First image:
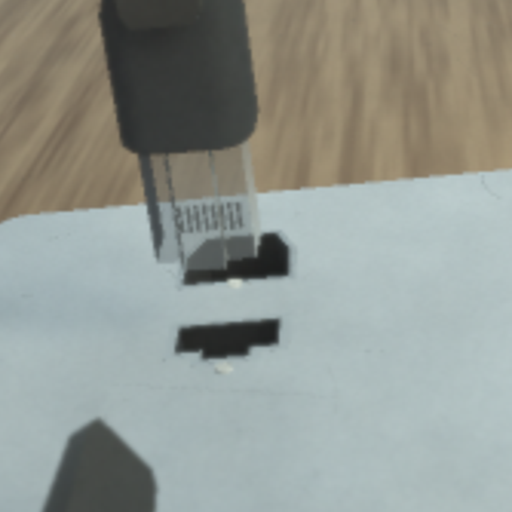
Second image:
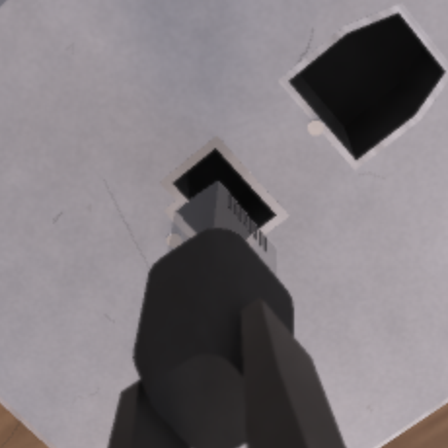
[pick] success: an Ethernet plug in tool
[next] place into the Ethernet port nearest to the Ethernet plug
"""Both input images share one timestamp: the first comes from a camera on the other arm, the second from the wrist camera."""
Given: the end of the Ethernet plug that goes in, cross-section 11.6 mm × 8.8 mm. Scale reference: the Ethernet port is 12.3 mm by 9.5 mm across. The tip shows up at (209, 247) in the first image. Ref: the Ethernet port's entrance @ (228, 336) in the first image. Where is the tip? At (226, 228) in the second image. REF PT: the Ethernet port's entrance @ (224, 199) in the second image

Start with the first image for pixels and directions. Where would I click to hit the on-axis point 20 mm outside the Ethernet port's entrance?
(206, 178)

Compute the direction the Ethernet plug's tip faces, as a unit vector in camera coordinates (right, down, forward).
[0.13, 0.88, 0.46]

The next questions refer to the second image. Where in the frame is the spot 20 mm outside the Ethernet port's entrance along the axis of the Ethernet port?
(230, 266)

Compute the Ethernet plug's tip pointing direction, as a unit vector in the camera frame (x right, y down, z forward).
[0.10, -0.52, 0.85]

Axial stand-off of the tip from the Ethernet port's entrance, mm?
11.3 mm

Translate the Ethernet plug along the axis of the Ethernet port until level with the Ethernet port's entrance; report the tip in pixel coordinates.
(223, 193)

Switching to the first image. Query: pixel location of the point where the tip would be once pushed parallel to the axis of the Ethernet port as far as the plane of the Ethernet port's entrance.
(221, 335)

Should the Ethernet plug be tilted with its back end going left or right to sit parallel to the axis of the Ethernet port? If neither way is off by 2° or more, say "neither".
neither

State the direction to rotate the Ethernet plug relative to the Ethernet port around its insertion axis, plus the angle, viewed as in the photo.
counterclockwise, 3°

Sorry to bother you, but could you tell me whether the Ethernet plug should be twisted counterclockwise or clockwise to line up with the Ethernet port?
Counterclockwise

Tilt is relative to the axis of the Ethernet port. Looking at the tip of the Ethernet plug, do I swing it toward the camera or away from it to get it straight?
Toward

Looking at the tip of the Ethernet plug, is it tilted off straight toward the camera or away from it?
Away

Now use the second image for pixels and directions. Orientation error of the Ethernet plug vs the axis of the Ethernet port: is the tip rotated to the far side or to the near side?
Near side
